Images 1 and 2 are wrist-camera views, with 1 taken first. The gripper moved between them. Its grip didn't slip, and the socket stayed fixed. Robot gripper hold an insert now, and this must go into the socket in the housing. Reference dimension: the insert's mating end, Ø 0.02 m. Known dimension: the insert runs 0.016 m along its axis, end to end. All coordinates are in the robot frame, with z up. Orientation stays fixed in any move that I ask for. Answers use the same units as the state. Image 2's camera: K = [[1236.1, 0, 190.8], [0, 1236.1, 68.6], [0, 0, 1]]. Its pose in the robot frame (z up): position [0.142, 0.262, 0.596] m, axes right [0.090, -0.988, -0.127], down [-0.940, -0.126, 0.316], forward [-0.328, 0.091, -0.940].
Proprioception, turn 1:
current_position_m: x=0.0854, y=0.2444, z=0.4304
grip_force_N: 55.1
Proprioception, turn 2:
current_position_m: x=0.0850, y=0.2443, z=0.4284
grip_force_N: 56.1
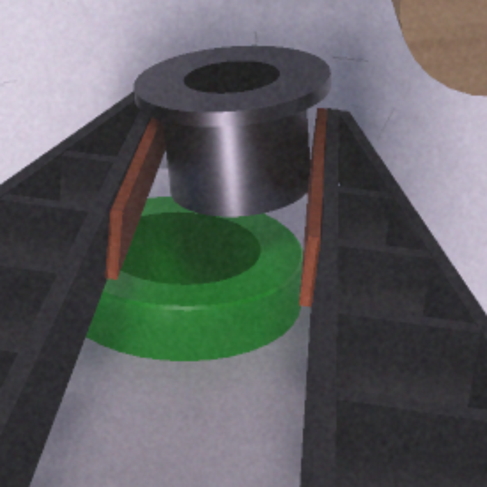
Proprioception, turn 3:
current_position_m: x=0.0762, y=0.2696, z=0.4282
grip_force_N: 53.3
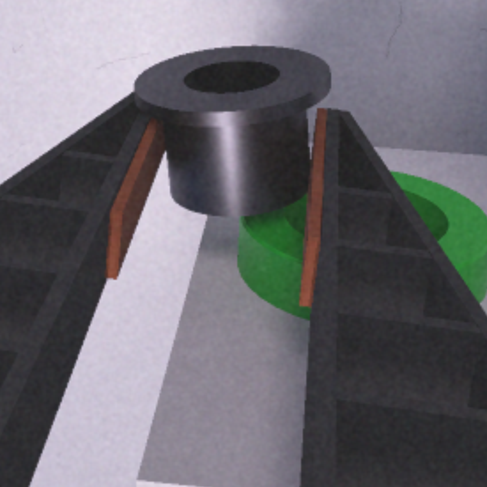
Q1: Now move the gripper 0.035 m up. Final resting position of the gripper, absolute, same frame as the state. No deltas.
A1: x=0.0762, y=0.2696, z=0.4632
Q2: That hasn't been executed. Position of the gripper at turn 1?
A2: x=0.0854, y=0.2444, z=0.4304
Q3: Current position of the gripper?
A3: x=0.0762, y=0.2696, z=0.4282
